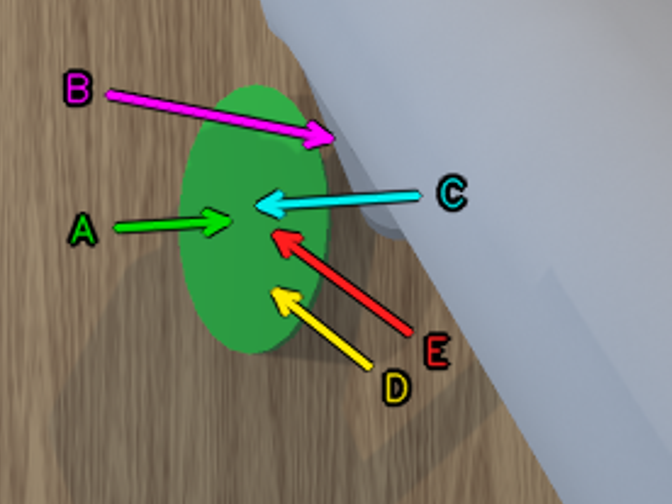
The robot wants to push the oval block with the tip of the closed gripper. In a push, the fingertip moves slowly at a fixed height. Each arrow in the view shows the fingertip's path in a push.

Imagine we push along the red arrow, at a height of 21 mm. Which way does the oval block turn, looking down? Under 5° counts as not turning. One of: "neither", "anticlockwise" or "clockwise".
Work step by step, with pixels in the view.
The push goes from (408, 332) to (277, 234).
In the view, it goes mostly left.
The center of mass is at (257, 220).
The push's line passes through the center of mass.
Pushing left, through the center of mass, slides it with almost no turn.
Answer: neither
